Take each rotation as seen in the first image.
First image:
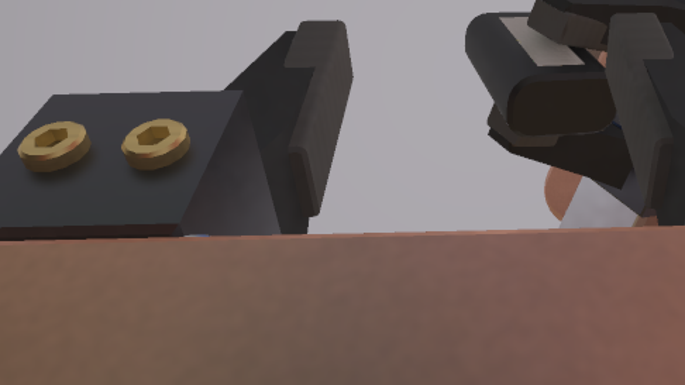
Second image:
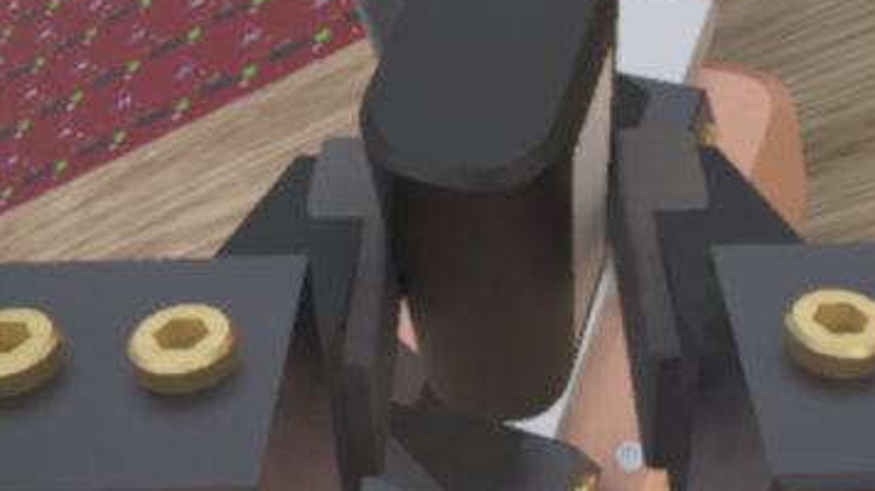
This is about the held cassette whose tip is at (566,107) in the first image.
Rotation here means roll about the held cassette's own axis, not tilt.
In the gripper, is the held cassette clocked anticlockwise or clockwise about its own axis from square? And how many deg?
Anticlockwise, 18 degrees

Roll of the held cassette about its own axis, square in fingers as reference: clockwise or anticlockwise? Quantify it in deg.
Anticlockwise, 18 degrees
